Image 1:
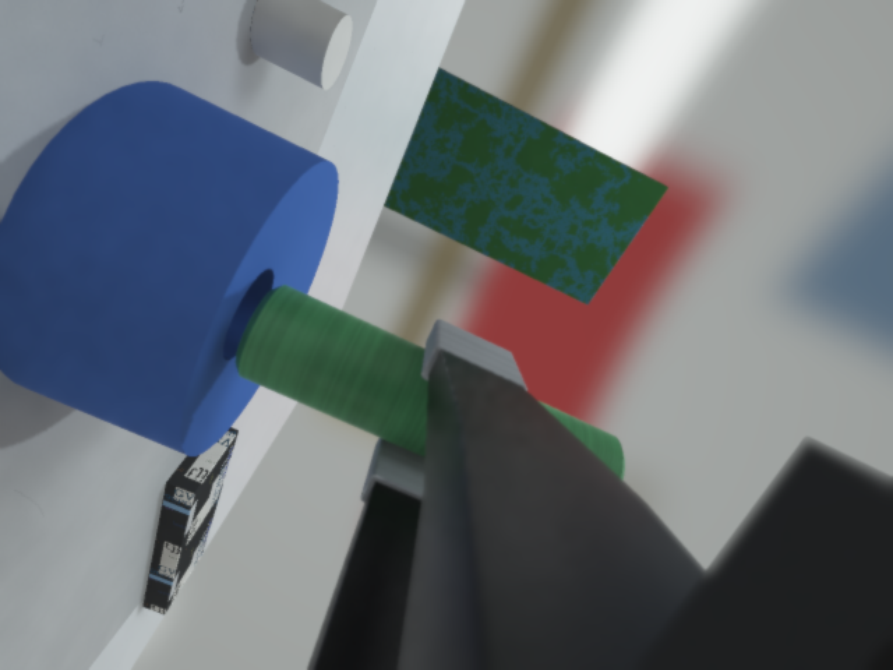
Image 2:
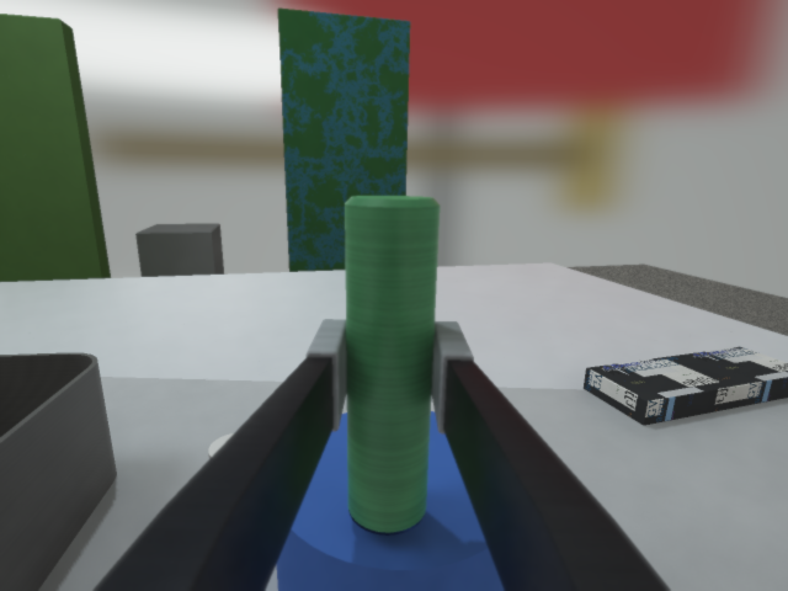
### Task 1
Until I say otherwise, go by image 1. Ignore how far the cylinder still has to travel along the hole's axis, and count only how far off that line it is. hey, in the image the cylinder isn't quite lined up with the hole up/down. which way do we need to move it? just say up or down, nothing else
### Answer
up
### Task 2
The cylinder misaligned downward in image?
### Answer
Yes
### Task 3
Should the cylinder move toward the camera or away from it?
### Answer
away
